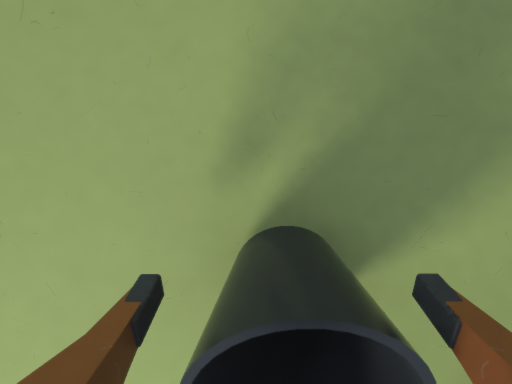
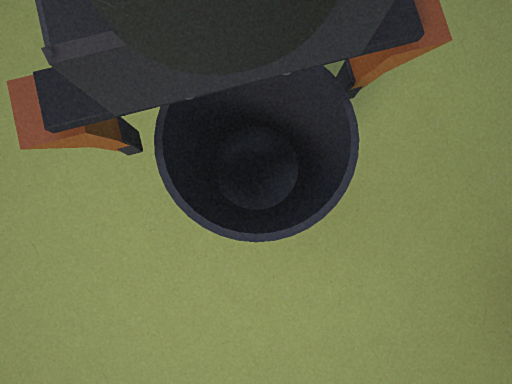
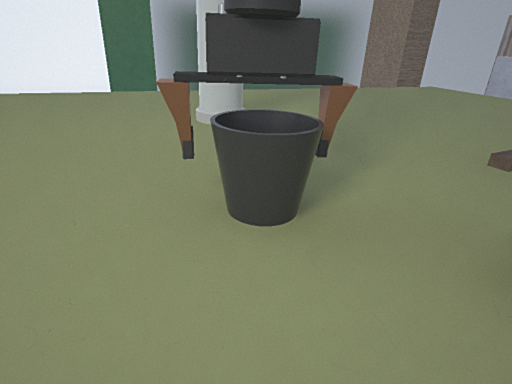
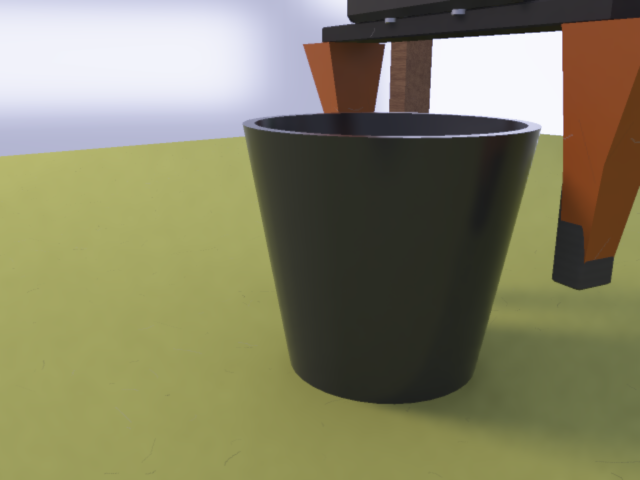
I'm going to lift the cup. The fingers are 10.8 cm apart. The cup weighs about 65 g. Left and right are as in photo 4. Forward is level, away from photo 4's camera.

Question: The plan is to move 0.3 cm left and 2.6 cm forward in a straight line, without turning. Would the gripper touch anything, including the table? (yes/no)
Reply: yes
